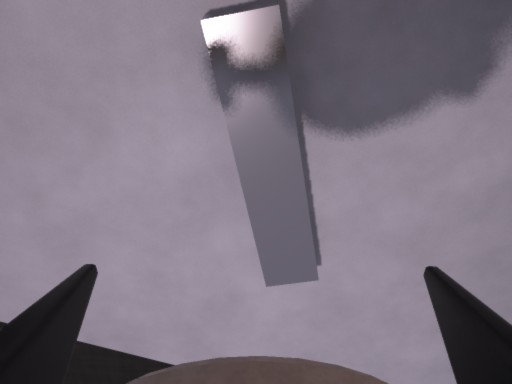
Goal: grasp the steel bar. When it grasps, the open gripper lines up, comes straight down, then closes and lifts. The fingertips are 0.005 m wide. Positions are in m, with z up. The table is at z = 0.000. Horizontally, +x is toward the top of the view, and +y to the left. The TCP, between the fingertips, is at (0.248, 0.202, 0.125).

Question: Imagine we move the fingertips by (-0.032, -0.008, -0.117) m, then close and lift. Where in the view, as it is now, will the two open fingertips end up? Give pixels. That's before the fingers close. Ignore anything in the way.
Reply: (189, 168) and (357, 168)

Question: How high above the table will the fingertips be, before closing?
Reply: 0.008 m

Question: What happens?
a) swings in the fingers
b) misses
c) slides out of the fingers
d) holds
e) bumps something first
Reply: d
